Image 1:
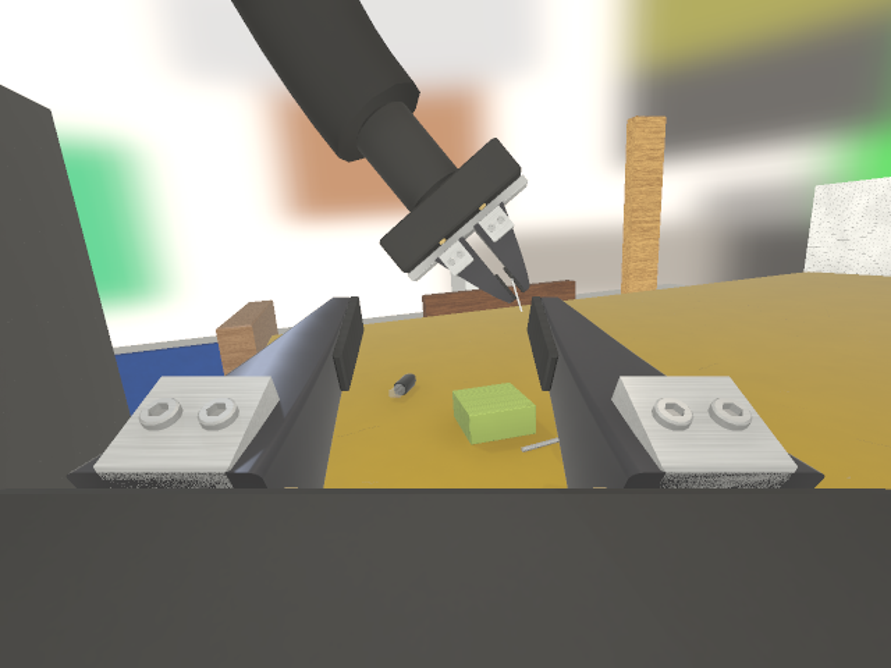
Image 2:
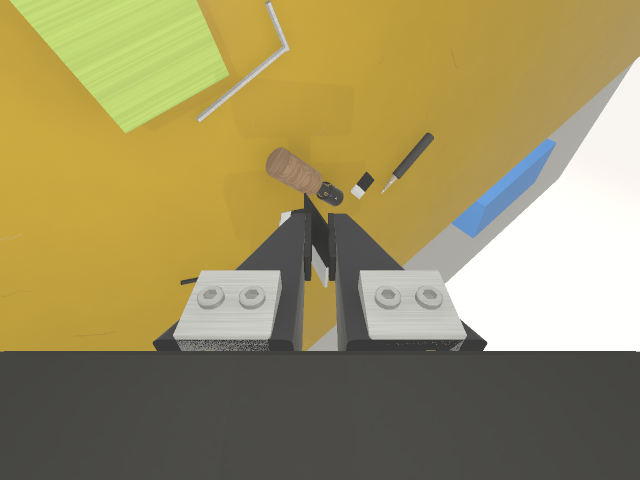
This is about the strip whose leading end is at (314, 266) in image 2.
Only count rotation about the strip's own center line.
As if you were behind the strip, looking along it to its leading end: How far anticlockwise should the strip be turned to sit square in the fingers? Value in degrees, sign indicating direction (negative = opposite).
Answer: -22
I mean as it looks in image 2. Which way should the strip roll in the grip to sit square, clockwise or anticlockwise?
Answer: Clockwise
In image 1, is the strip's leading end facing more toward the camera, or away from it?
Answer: Toward
